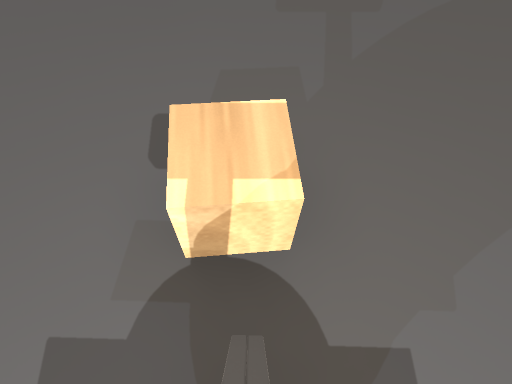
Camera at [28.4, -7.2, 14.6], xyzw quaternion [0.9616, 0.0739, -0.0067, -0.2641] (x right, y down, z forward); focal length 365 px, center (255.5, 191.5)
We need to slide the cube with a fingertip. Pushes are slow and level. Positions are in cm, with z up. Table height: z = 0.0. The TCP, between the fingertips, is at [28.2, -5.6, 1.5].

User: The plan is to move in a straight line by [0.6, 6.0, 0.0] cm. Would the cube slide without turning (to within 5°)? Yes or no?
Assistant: No

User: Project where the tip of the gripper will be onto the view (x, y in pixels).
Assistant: [283, 199]

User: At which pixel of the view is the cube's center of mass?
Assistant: [233, 181]
